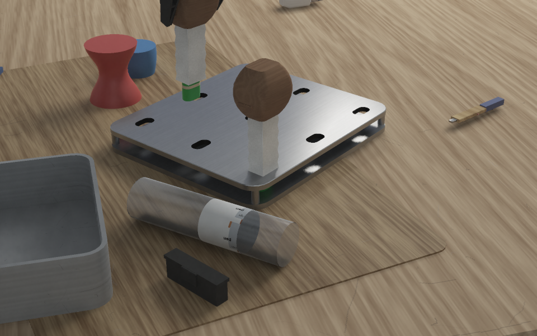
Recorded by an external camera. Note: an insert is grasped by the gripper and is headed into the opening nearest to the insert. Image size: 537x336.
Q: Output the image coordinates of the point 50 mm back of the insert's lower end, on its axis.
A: [190, 24]
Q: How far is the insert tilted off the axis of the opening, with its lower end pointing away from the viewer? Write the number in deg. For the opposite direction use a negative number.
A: 1
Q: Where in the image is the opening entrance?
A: [201, 144]
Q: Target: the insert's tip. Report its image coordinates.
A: [191, 97]
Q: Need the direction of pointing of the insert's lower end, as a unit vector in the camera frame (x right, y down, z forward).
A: [-0.03, 0.86, 0.50]
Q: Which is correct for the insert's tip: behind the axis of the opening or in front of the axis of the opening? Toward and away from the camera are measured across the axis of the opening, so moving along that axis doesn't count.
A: behind
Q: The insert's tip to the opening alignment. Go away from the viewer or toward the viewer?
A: toward
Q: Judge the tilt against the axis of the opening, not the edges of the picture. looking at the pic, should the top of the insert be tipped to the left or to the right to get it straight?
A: left
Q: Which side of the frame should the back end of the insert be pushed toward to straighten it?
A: Left
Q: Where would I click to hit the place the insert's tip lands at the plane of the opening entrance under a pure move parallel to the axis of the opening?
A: [193, 140]
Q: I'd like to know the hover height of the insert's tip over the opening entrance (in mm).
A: 30.8 mm
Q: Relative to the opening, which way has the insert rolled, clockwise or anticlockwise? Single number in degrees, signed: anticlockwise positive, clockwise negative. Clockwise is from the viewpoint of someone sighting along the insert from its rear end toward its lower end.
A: -3
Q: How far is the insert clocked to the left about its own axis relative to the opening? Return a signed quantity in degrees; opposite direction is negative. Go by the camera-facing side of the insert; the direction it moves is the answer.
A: 3
